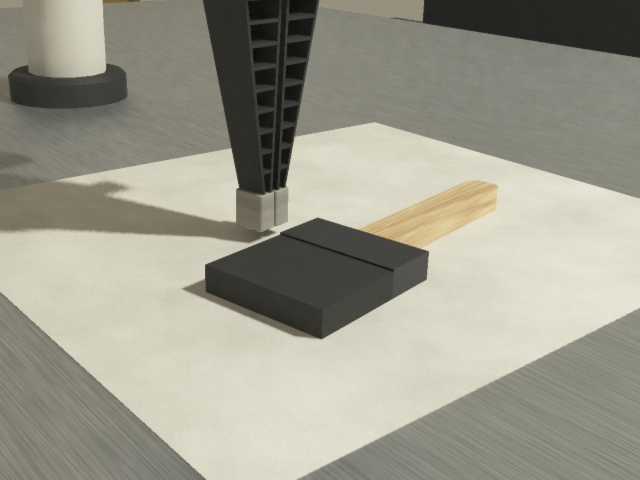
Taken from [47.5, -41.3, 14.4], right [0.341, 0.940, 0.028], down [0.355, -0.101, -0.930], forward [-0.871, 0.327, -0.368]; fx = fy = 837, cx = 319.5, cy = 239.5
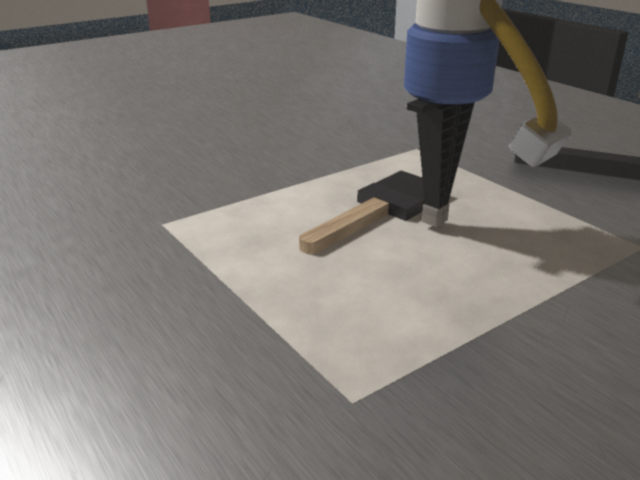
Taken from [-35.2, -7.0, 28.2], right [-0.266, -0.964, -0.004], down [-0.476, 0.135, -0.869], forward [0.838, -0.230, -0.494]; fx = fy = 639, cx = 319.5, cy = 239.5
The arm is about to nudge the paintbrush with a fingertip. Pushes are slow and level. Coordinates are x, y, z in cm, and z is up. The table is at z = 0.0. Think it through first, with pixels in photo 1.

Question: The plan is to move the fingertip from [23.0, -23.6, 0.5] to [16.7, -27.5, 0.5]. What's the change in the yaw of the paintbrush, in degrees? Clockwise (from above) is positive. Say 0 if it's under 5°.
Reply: Center of mass: [364, 250]
Path: [525, 304] to [368, 253]
Looking along the push, its line passes 0.1 cm right of the center of mass.
That leaves almost no lever to turn it.
Answer: 0
